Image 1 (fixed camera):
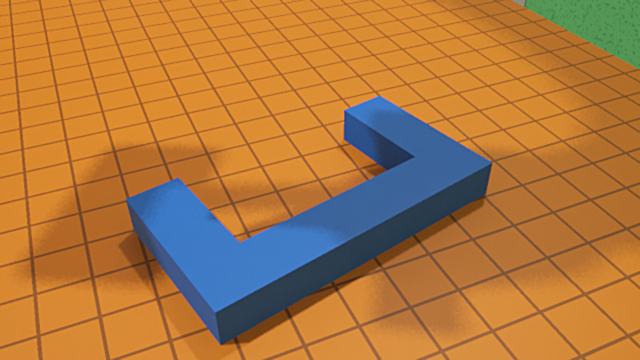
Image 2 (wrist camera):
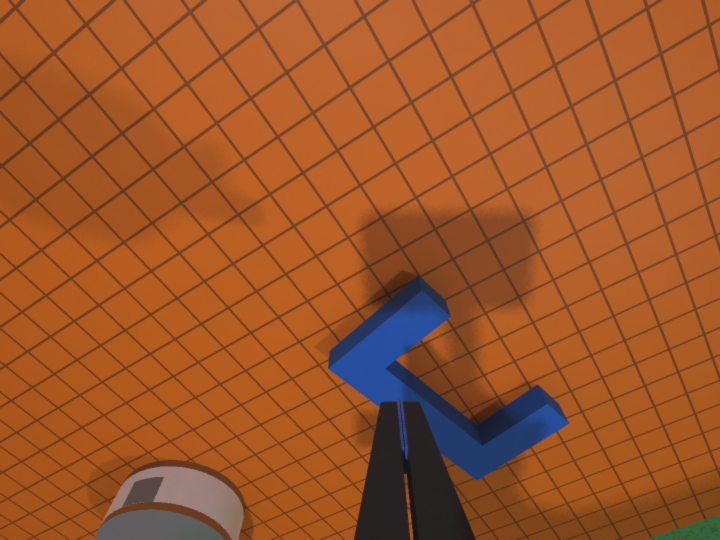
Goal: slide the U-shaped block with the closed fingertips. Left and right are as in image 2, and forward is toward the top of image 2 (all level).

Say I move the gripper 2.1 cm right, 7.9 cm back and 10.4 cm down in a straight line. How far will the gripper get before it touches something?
About 11.7 cm
